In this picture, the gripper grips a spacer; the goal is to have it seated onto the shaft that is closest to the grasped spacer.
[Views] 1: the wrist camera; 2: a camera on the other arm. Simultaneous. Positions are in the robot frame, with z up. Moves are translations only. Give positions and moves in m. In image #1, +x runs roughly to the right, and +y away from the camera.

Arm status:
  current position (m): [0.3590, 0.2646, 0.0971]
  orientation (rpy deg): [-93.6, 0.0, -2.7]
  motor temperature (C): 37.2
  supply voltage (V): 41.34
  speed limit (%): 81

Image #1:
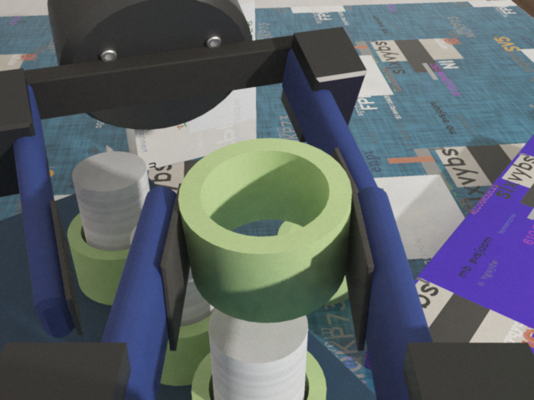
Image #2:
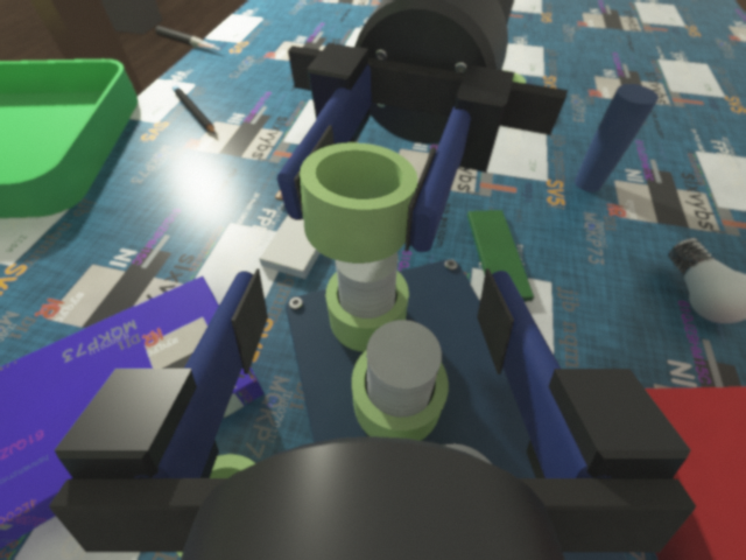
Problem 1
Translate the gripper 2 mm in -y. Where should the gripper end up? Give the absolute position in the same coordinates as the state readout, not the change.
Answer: [0.3590, 0.2626, 0.0971]
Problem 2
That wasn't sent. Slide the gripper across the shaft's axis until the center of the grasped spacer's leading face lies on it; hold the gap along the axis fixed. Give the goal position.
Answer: [0.3563, 0.2618, 0.0971]
